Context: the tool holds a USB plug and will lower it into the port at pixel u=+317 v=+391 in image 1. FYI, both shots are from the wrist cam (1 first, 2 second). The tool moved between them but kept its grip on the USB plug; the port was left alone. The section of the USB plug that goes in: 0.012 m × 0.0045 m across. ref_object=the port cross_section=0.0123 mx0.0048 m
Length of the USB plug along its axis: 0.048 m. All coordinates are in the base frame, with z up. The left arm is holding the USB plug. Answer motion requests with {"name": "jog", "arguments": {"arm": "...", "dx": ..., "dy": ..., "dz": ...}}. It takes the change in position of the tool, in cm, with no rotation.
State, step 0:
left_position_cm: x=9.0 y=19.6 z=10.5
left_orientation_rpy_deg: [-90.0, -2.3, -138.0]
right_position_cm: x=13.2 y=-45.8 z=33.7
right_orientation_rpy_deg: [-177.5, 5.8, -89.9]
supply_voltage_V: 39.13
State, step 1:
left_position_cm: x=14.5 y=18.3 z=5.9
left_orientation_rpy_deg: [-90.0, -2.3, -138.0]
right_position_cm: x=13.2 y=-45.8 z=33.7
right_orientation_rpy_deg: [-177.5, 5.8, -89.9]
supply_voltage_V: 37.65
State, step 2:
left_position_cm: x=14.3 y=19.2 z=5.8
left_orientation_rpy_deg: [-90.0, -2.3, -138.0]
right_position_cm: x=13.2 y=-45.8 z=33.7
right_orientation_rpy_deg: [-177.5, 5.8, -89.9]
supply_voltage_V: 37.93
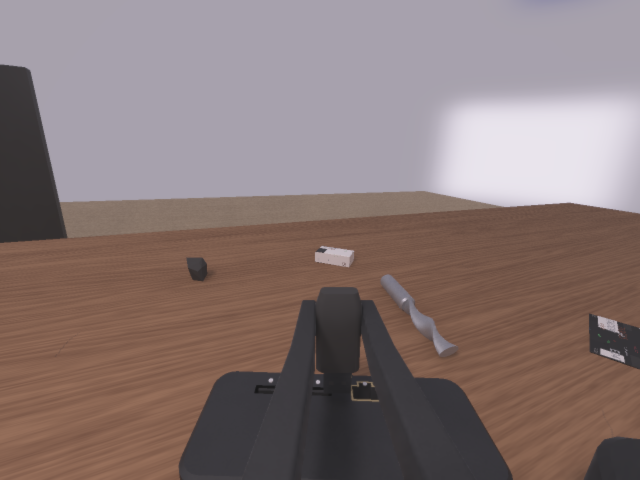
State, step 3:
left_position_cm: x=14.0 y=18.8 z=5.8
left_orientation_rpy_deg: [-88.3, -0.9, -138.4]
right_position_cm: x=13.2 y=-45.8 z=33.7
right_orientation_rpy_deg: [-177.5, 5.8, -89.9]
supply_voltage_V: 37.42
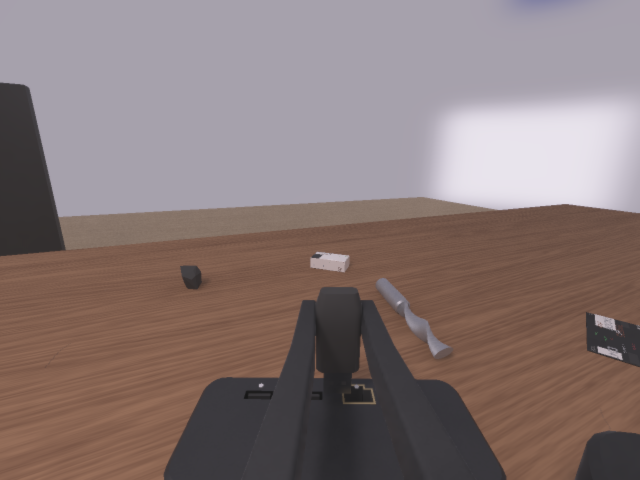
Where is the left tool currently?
x=14.0 y=18.8 z=5.8
